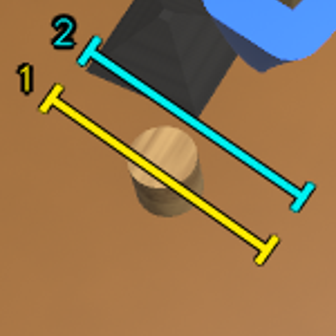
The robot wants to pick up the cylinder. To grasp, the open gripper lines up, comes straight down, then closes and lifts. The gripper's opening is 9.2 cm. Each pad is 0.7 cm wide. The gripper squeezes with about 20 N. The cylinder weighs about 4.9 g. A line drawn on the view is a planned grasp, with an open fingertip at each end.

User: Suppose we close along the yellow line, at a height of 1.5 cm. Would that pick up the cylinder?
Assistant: Yes
